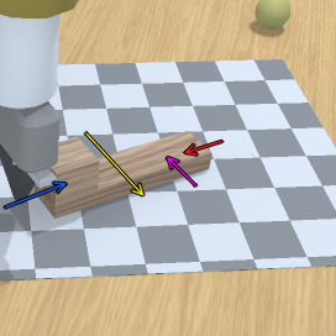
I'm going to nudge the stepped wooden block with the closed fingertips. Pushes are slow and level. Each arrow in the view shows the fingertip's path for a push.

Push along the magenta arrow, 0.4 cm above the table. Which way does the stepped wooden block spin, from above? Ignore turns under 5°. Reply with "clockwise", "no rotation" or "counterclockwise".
counterclockwise
